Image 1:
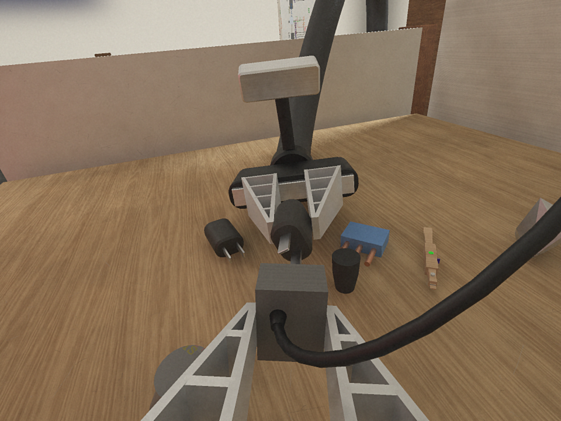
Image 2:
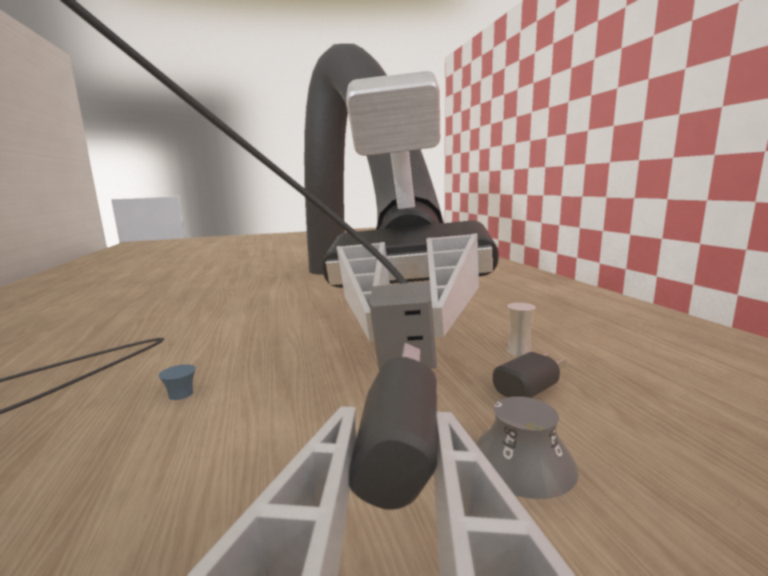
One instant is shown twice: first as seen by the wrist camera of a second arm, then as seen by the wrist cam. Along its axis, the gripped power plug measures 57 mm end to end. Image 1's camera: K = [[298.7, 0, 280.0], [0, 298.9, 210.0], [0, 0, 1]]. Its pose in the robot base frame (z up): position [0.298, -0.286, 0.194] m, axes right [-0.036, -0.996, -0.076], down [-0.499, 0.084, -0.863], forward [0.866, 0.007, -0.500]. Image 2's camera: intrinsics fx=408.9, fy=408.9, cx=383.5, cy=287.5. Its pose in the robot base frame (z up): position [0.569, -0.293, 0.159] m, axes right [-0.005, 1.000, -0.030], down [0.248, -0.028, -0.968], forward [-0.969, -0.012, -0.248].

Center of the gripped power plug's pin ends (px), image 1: (289, 261)
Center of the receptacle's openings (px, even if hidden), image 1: (280, 285)
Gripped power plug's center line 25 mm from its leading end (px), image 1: (291, 238)
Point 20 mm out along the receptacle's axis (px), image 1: (282, 261)
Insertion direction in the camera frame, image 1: [-0.05, 0.38, -0.92]
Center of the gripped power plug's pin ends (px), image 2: (404, 359)
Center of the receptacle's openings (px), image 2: (413, 325)
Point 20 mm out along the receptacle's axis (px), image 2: (413, 349)
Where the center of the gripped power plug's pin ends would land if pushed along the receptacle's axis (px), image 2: (406, 330)
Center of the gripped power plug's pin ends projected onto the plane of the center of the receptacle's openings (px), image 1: (288, 289)
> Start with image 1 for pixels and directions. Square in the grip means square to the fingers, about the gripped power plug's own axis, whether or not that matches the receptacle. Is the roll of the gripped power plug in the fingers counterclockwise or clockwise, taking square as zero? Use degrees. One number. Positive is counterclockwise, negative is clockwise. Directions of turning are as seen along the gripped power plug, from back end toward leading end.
-23
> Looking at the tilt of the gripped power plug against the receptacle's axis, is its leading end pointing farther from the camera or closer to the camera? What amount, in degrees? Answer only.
1° farther
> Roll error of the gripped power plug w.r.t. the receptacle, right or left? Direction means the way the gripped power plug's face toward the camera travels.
Left
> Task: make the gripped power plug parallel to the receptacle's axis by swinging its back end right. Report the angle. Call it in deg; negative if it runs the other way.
-2
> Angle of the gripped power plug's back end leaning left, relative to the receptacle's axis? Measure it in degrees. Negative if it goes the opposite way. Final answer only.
-2
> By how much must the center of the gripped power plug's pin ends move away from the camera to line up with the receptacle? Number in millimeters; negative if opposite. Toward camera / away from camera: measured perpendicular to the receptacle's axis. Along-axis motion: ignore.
-1.9
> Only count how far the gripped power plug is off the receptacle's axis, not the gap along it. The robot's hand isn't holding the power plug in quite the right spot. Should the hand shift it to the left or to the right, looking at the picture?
It should shift it to the left.
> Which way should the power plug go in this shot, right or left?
It should go left.
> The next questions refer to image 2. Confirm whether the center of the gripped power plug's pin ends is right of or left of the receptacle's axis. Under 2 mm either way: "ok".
Left
